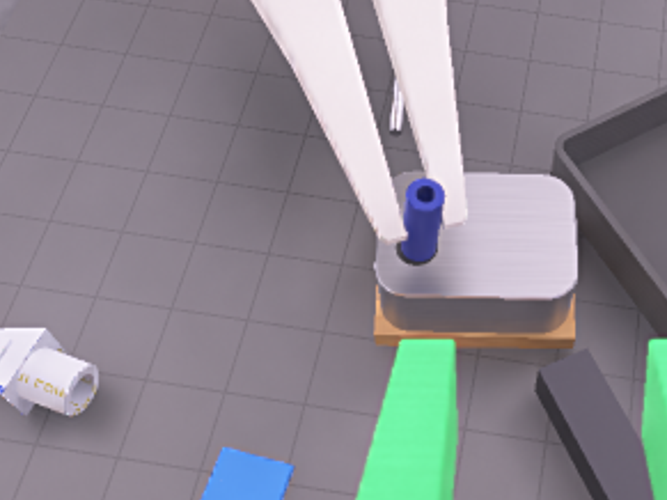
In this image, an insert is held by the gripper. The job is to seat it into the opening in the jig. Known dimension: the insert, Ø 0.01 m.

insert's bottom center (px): (418, 245)
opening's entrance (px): (417, 247)
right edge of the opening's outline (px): (438, 245)
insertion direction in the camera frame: [-0.05, 0.49, 0.87]
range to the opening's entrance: 27.8 cm
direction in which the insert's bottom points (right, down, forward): [-0.15, 0.45, 0.88]
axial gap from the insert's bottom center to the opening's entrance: 11.2 mm
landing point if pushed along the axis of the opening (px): (419, 265)
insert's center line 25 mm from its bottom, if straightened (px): (415, 196)
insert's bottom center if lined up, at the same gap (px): (415, 227)

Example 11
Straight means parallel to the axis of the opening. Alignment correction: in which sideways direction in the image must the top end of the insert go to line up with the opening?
Left

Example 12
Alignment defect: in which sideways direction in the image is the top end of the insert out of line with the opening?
Right

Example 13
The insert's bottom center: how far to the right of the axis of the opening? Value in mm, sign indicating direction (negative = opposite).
0.5

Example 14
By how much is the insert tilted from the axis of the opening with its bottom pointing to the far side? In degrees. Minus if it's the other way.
3

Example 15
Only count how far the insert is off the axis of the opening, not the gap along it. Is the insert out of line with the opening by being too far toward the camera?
Yes

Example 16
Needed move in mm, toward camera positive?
-6.1 mm
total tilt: 6°
